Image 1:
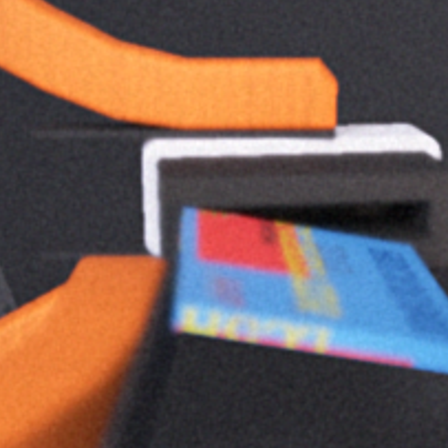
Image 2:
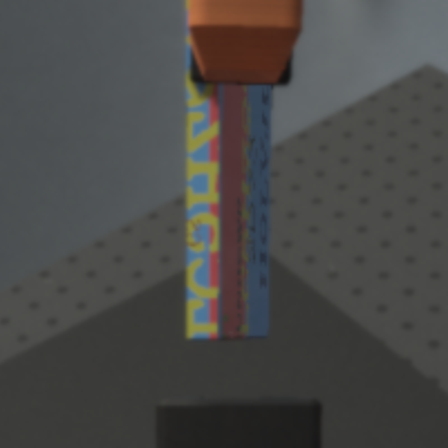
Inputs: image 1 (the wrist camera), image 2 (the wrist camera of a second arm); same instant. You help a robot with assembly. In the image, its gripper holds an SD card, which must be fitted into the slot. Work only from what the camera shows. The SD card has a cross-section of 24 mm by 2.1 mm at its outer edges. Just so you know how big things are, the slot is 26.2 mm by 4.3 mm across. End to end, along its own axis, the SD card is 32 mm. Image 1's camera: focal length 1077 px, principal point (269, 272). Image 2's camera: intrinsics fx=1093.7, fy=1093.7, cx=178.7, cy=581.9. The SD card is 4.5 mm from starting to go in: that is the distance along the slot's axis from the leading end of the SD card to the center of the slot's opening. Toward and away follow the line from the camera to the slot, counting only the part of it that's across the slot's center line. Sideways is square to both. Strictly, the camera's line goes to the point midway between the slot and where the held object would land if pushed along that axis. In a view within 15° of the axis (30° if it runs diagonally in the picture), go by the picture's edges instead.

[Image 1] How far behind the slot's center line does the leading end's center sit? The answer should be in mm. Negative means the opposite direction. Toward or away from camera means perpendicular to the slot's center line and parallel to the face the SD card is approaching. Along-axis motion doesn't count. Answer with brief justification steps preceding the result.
Image 1: leading end at (296, 236), slot at (311, 226)
Image 2: leading end at (232, 339), slot at (233, 397)
Let g be the gap along the axis, d the offset away from image 1's camera, and s the offset to the right in image 1
s ≈ -2.0 mm
In image 1 it looks 0.0 mm out along the axis: 0.29 g + 0.96 d + 0.03 s = 0.0
In image 2 it looks 4.4 mm out along the axis: 1.0 g + 0.01 s = 4.4
Solving: g = 4.4 mm, d = -1.3 mm
Answer: -1.3
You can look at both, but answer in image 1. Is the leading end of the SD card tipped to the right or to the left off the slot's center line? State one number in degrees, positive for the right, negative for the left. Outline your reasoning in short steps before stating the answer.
Leading end at (296, 236)
30 mm back along its center line: (329, 333)
If it were straight, that would be at (349, 333)
The difference has a component of 17.7 px to the left
At about 12.85 px/mm, that's 17.7 / 12.85 = 1.4 mm
Its tail end leans asin(1.4 / 30) = 3° that way, so its leading end points to the right
Answer: +3
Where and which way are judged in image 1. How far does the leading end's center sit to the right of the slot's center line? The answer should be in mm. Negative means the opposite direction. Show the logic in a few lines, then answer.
Leading end at (296, 236), slot at (311, 226)
Gap along the axis ≈ 4.5 mm
Pushed straight in, it lands at (290, 225)
Its miss has a component of 18.0 px to the left
Scale that way ≈ 9.23 px/mm
Offset = 18.0 / 9.23 = 2.0 mm
Answer: -2.0
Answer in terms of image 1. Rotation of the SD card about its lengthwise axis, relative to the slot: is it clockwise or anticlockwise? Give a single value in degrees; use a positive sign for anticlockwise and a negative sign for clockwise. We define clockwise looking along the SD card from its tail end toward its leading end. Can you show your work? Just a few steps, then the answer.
Across its leading end, its midline runs from (182, 216) to (407, 254)
Matched to the slot, that would run from (181, 238) to (410, 233)
So it's rolled about 11° clockwise
Answer: -11
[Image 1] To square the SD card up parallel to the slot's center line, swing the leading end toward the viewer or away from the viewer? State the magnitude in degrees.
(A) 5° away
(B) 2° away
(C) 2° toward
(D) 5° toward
C
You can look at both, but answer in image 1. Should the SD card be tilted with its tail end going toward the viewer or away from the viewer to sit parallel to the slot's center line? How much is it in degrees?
2° away
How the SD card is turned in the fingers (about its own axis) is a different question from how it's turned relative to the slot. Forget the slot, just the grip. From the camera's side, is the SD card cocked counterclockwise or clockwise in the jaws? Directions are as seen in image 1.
clockwise
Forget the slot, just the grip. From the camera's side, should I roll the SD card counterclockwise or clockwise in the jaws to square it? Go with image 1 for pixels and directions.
counterclockwise
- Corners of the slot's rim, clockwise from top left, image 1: (190, 210), (430, 202), (428, 240), (191, 249)
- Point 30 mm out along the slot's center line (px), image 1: (367, 314)
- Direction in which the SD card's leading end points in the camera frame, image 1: [-0.06, -0.28, 0.96]
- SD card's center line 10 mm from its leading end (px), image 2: (233, 204)
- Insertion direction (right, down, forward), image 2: [0.00, 0.98, 0.17]
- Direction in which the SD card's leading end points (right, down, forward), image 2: [0.00, 0.97, 0.22]
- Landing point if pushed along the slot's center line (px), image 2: (232, 397)
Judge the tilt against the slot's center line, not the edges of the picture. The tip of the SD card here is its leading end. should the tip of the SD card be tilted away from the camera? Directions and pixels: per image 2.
no
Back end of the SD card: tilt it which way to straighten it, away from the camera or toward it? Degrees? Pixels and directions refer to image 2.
Away from the camera, 3°
